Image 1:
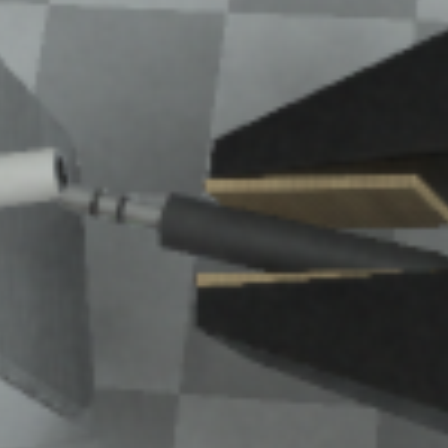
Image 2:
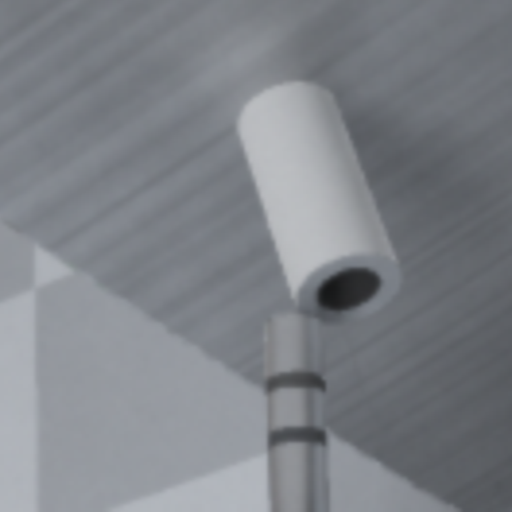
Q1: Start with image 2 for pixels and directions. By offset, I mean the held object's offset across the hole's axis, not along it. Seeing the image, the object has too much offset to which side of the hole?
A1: The left
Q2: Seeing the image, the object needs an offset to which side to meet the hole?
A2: The right
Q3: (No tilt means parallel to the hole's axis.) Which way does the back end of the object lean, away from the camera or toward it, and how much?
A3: Away from the camera, 14 degrees.
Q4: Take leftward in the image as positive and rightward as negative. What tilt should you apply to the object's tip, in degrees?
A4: 15°
